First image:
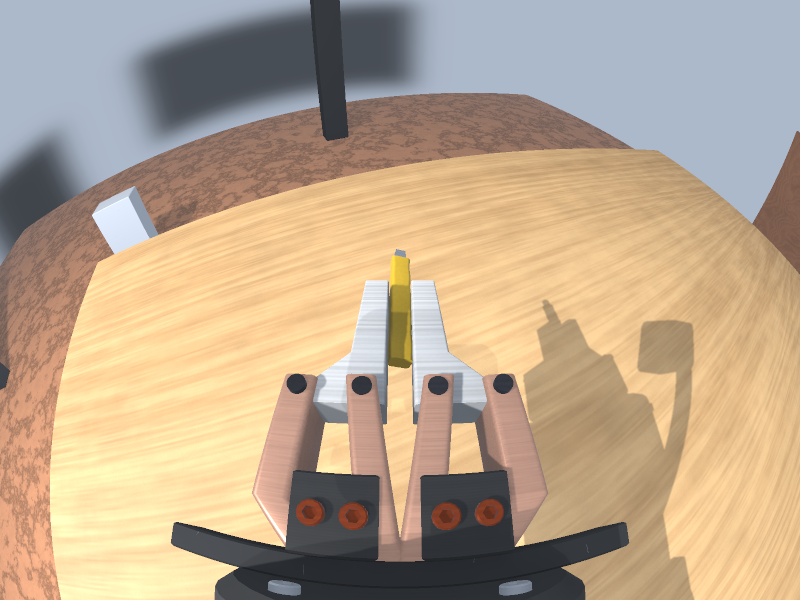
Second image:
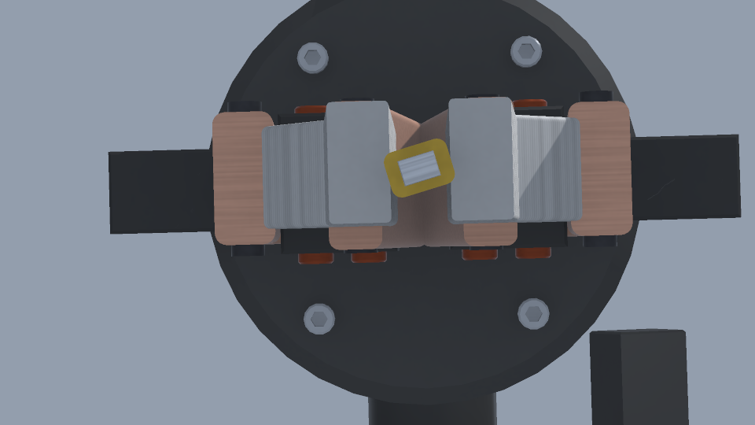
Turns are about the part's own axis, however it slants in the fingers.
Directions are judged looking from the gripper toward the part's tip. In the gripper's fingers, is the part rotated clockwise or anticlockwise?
Clockwise

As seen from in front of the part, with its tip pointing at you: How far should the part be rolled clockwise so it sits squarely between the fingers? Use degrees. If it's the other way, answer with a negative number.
16

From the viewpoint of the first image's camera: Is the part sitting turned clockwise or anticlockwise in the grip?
Clockwise
